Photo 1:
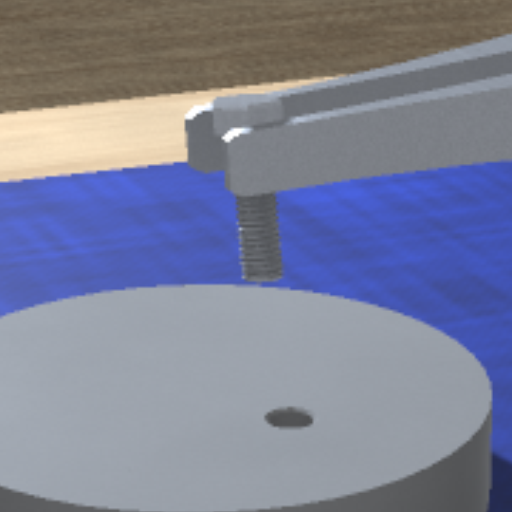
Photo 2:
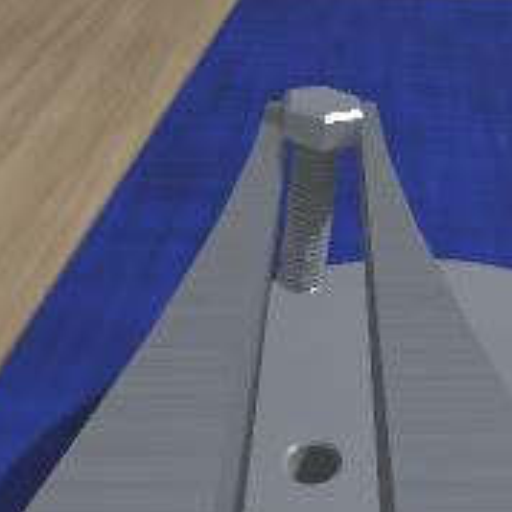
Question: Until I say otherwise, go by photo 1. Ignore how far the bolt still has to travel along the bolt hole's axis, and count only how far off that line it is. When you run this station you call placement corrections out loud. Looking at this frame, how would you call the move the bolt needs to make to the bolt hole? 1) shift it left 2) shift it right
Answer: 2
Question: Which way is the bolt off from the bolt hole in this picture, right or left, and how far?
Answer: Left, 3.4 mm
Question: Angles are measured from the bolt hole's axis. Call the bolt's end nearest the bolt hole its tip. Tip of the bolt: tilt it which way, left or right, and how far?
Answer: 3° to the left
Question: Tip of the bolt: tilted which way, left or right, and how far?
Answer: 3° to the right
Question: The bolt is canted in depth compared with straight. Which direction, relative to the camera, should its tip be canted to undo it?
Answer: Away from the camera
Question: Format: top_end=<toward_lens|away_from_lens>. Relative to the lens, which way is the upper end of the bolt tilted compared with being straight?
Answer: top_end=away_from_lens
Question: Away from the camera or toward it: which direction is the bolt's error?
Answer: Toward the camera.
